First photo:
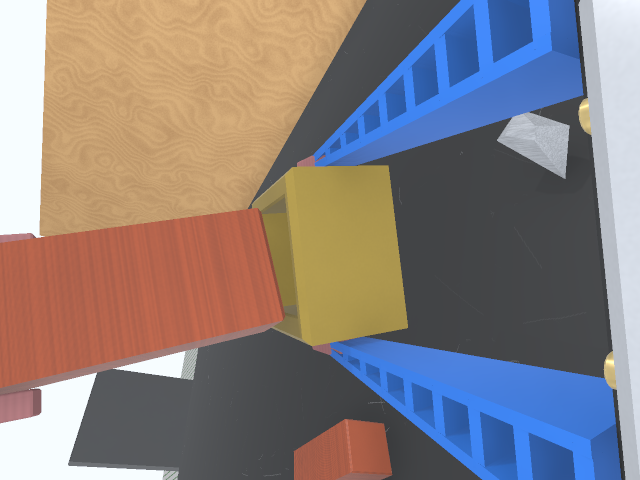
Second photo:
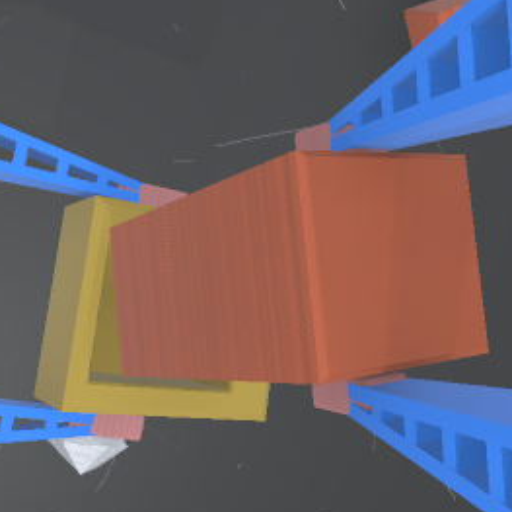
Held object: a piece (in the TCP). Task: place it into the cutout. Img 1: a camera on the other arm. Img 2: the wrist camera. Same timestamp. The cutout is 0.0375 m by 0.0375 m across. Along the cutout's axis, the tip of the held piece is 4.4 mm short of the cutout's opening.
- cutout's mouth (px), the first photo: [275, 258]
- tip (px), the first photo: [264, 274]
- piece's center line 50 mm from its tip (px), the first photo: [105, 305]
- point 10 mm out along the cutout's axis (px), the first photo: [247, 261]
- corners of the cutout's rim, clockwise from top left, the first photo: [258, 214], [284, 196], [297, 316], [268, 308]
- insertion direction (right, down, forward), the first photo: [0.93, -0.08, 0.36]
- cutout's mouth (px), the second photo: [173, 314]
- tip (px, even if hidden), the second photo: [183, 295]
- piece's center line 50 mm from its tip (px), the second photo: [278, 279]
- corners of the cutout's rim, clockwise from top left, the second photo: [113, 231], [247, 254], [229, 390], [89, 381]
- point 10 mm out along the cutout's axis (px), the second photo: [187, 315]
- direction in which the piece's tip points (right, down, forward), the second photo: [-0.59, 0.12, 0.80]
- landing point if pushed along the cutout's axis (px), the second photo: [177, 295]
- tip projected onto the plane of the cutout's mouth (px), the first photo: [276, 273]
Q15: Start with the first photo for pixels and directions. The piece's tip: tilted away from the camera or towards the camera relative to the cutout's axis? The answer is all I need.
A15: towards
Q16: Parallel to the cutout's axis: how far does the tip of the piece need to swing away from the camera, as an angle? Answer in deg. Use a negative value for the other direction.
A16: 2
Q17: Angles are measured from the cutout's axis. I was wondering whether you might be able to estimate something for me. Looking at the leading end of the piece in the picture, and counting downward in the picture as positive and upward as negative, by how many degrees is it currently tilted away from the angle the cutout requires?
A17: -4°
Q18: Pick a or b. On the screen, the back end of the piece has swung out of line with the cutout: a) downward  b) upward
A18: a
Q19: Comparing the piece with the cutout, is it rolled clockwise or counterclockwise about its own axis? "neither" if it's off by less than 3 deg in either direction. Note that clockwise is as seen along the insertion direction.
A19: counterclockwise
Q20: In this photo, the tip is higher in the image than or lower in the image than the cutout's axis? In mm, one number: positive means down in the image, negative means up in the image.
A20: 5
